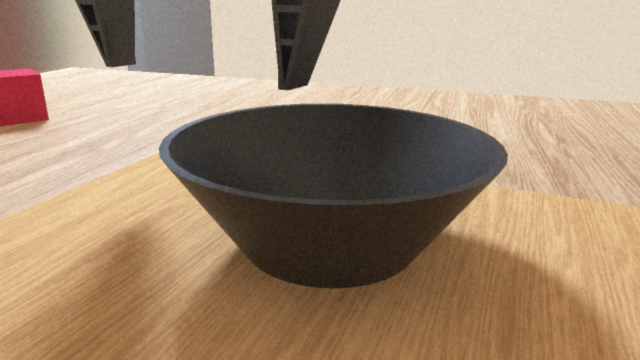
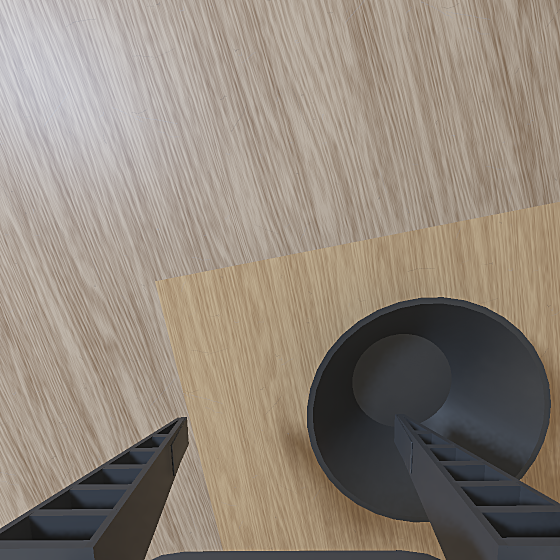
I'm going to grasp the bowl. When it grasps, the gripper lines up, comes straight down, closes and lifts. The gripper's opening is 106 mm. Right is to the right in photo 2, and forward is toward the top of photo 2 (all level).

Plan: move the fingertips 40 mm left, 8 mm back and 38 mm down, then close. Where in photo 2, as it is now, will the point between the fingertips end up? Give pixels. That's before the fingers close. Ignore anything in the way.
(225, 405)

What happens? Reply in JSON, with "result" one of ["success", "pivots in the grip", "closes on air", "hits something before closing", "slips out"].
{"result": "hits something before closing"}

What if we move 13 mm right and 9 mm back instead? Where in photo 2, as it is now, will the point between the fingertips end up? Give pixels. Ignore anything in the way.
(315, 444)

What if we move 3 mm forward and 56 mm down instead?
(290, 377)

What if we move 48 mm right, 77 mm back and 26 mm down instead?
(366, 519)

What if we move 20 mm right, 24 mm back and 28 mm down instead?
(322, 438)
